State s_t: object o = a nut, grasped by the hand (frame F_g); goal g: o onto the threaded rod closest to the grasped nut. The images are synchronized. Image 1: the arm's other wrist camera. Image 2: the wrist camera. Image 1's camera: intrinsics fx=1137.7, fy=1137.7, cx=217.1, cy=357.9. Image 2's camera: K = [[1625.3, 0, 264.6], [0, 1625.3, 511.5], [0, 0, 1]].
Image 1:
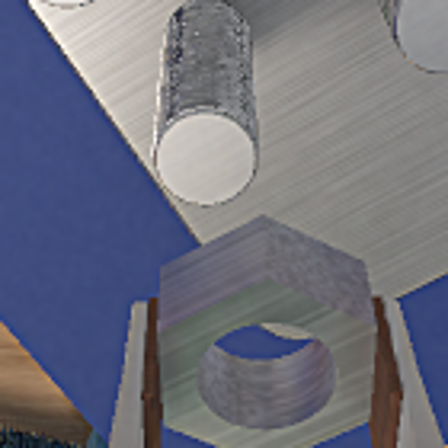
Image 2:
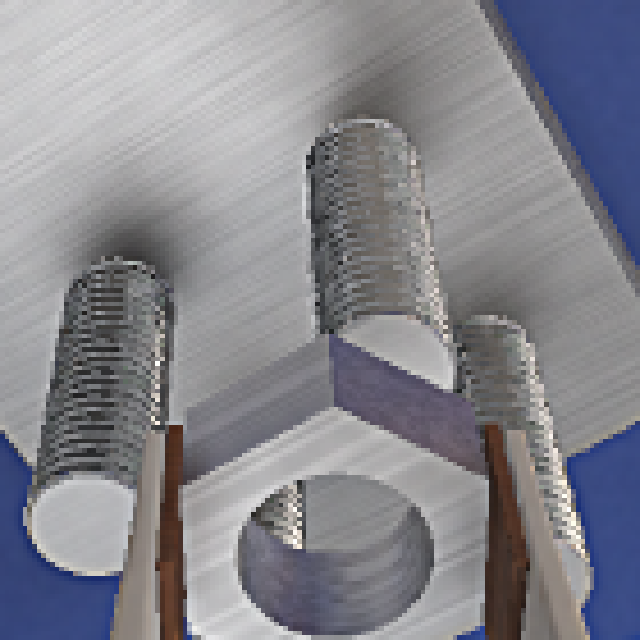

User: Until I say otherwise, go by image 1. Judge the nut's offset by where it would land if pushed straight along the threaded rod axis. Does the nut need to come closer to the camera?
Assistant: Yes.
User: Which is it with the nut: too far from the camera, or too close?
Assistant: Too far from the camera, 7.9 mm.
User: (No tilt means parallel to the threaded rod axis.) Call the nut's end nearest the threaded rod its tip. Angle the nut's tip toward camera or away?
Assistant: away
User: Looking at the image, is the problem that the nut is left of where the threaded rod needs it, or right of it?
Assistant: It's right of it.
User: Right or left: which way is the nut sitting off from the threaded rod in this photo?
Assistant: right
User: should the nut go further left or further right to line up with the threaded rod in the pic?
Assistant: further left
